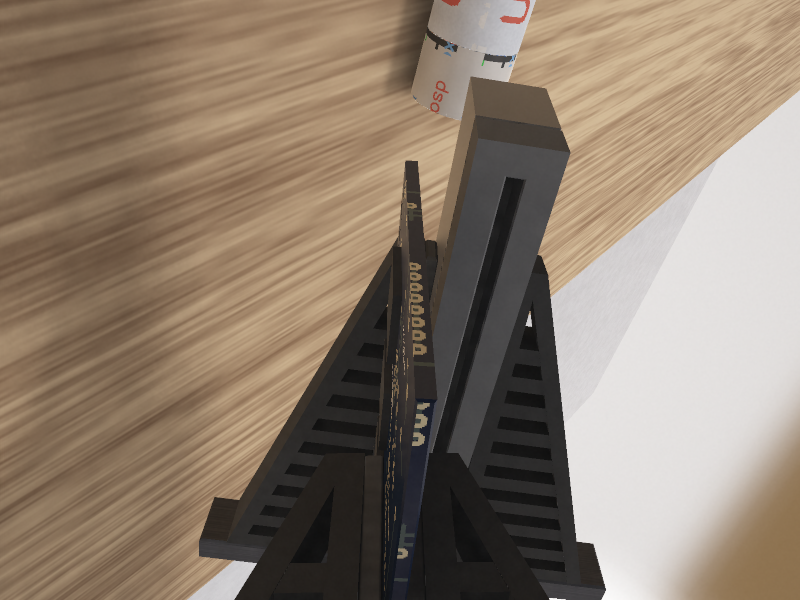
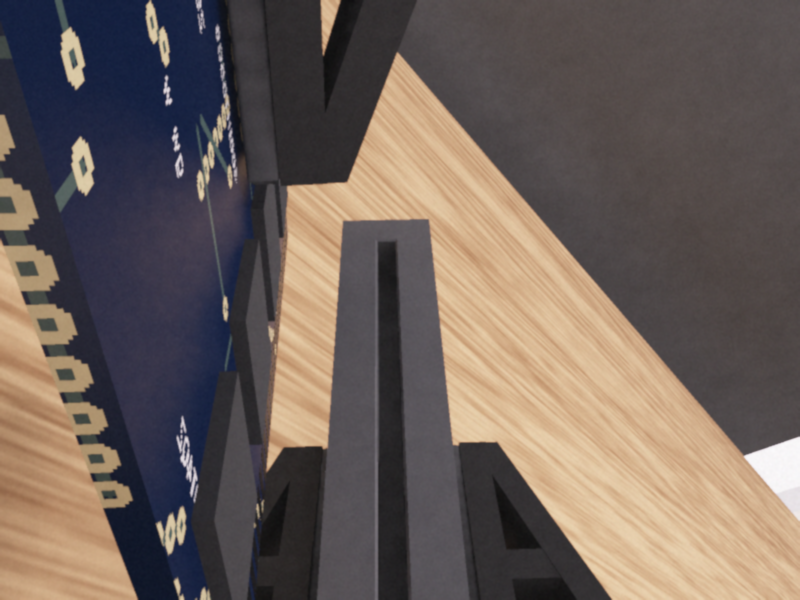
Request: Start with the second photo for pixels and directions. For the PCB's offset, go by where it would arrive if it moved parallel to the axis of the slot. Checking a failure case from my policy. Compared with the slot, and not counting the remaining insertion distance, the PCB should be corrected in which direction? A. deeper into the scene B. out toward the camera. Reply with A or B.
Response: B
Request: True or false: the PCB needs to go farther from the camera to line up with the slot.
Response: False
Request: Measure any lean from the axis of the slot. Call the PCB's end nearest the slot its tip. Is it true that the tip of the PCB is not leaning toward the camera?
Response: No
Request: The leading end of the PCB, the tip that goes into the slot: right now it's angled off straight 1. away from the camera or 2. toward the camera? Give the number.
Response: 2
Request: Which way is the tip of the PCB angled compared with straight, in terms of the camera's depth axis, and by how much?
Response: Toward the camera, 4°
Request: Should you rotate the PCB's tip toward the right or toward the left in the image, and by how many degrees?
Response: Toward the right, 3°
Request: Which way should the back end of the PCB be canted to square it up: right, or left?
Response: It should be canted left.
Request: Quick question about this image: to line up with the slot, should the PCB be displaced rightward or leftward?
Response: It should be displaced rightward.
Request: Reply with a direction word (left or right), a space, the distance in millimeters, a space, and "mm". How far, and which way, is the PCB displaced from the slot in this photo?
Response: left 11.6 mm
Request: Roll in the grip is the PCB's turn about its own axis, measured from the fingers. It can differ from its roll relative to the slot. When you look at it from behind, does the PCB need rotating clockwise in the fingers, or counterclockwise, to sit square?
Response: counterclockwise
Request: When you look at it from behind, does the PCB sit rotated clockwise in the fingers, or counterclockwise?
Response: clockwise
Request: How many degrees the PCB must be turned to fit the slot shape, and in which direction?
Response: 3° clockwise
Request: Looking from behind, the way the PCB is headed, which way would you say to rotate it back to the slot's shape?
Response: Clockwise.
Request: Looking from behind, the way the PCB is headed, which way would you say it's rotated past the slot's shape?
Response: Counterclockwise.
